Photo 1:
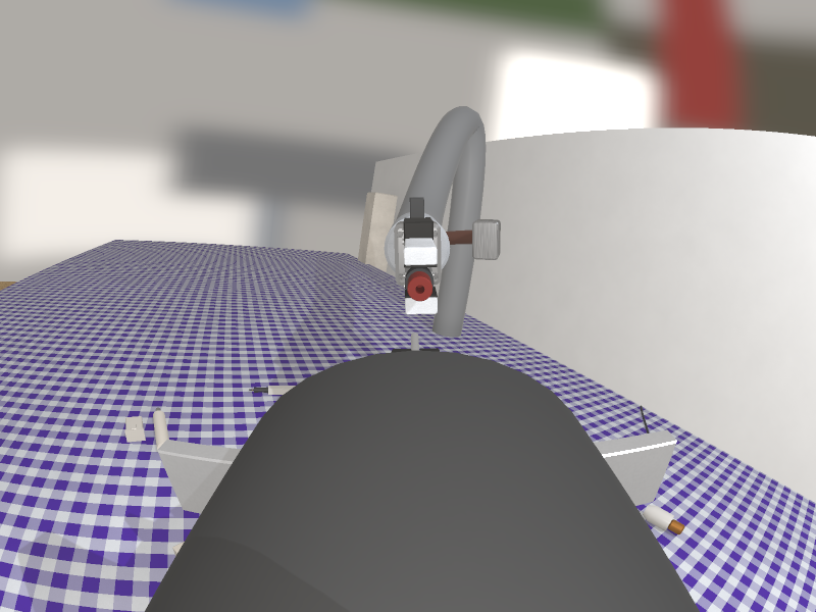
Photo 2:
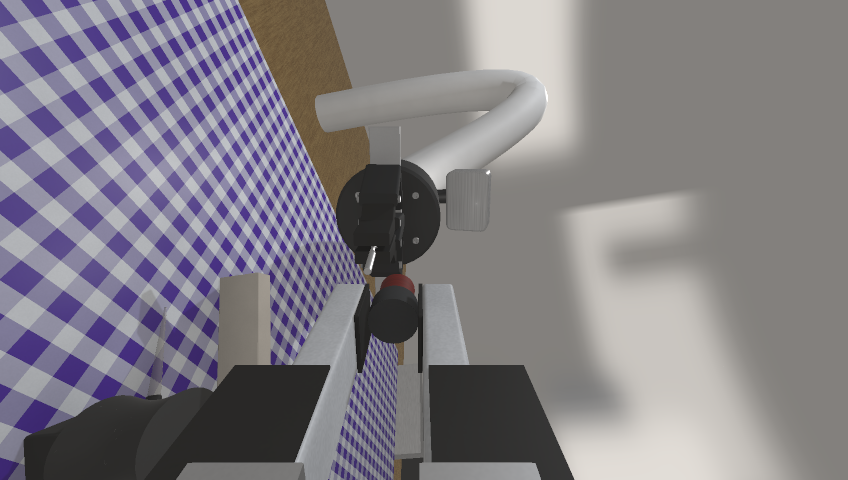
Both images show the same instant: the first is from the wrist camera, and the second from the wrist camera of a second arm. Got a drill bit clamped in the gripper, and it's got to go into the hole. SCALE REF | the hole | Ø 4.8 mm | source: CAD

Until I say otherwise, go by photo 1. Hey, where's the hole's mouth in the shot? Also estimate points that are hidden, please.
(420, 289)
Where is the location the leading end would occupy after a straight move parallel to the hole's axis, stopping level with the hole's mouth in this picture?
(414, 317)
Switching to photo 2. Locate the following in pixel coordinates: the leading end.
(367, 271)
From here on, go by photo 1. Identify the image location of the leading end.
(414, 335)
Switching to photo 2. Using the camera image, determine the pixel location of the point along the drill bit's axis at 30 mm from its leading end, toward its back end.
(373, 250)
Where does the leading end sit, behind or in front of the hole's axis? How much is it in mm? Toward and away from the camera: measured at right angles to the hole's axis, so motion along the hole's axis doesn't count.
behind, 7.3 mm
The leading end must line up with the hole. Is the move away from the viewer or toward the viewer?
toward
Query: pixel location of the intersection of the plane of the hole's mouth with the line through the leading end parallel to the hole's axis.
(357, 297)
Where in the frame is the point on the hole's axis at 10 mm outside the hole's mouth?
(399, 278)
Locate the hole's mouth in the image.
(397, 289)
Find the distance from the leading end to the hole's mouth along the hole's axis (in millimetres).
25.7 mm
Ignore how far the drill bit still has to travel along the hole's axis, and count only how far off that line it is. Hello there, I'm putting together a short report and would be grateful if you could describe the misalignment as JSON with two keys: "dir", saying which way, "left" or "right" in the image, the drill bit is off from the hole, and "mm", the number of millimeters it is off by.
{"dir": "left", "mm": 14.0}
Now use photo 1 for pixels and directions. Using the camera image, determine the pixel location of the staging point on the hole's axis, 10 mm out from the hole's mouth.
(420, 294)
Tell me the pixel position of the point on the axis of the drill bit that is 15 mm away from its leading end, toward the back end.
(415, 349)
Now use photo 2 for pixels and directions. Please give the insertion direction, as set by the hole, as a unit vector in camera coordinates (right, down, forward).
[0.00, 0.30, -0.95]
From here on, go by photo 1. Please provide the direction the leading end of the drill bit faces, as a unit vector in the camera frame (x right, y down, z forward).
[0.00, -0.33, 0.94]
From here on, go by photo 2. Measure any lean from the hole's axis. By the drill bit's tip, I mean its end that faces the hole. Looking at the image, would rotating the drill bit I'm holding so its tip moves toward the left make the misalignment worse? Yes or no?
No
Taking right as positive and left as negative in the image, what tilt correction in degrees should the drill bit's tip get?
-2°
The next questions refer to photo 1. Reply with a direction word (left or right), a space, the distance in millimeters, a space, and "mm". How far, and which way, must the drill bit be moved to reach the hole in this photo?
right 3.9 mm
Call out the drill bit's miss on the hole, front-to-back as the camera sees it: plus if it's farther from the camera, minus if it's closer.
+15.3 mm
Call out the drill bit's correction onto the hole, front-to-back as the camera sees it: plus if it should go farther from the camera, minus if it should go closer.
-15.3 mm
